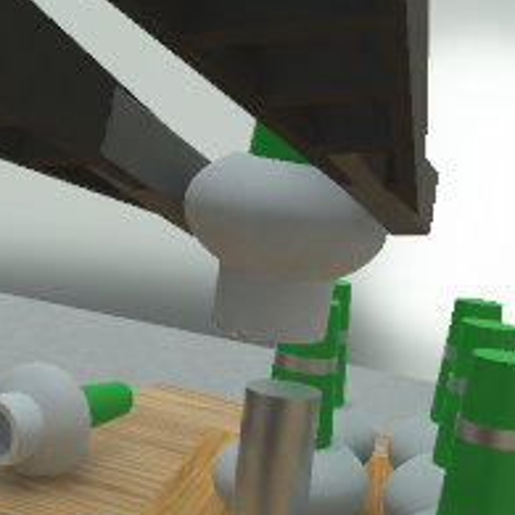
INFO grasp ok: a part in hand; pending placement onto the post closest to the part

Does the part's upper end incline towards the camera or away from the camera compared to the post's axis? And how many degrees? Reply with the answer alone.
towards, 2 deg
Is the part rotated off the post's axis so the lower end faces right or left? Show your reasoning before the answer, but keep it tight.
Lower end at x=268, y=329
30 mm back along its center line: x=295, y=161
If it were straight, that would be at x=288, y=160
The difference has a component of 7.3 px right
At about 5.8 px/mm, that's 7.3 / 5.8 = 1.3 mm
Its upper end leans asin(1.3 / 30) = 2° that way, so its lower end points left
Answer: left
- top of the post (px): x=283, y=388
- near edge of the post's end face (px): x=283, y=397
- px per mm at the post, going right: 5.4
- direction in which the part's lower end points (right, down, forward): [-0.17, 0.97, 0.20]
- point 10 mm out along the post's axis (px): x=290, y=335
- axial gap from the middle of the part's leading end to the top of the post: 11.3 mm
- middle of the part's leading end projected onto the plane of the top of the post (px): x=260, y=391
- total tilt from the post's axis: 3 deg
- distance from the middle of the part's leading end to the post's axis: 5.8 mm
